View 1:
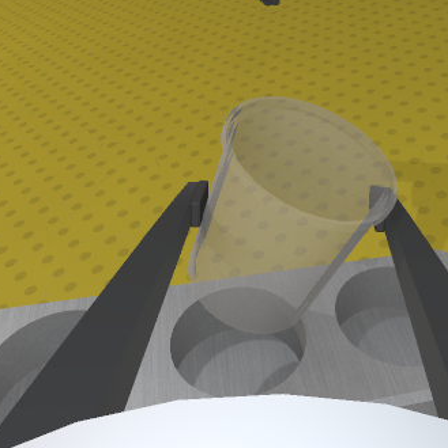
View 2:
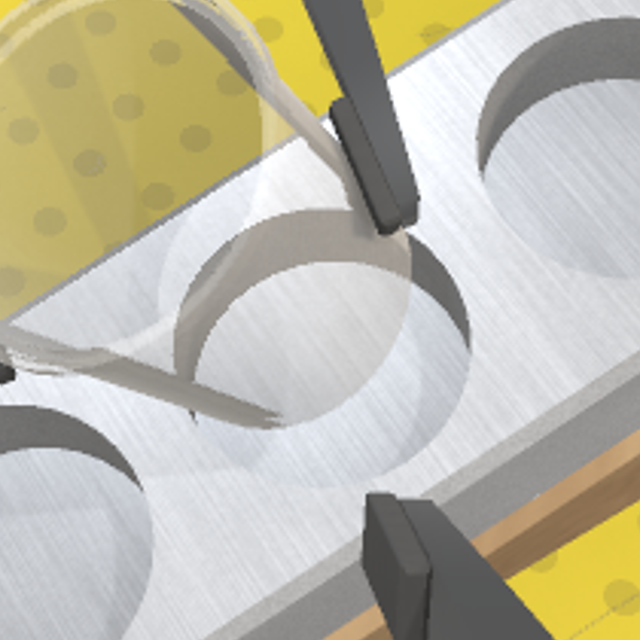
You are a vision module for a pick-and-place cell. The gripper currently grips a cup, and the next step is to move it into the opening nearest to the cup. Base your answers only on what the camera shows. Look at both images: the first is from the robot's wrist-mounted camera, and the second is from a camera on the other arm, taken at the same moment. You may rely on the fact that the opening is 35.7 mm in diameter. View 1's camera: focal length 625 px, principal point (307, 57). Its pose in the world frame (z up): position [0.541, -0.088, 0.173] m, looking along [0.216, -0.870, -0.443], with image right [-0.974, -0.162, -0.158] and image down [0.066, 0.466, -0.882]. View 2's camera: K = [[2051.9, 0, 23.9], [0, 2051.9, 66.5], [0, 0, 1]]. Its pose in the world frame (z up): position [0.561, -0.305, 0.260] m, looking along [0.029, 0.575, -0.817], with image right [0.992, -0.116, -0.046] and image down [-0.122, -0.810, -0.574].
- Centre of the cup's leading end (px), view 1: (250, 277)
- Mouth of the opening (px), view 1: (238, 337)
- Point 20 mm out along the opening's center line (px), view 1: (238, 279)
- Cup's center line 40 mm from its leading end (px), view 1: (310, 159)
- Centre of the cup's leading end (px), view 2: (278, 288)
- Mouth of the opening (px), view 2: (319, 343)
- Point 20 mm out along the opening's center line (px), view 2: (302, 278)
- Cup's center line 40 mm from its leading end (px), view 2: (92, 166)
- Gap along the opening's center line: 20.5 mm
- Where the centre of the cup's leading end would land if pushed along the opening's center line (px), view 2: (298, 353)
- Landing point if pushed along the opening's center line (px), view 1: (249, 336)
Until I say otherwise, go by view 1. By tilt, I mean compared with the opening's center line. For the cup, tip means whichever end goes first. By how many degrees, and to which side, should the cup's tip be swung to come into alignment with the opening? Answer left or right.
20 degrees, right
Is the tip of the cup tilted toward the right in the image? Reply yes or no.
no
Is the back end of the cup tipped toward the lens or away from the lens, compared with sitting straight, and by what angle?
Toward the lens, 6°
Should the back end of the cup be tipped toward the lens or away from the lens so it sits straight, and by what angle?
Away from the lens, 6°
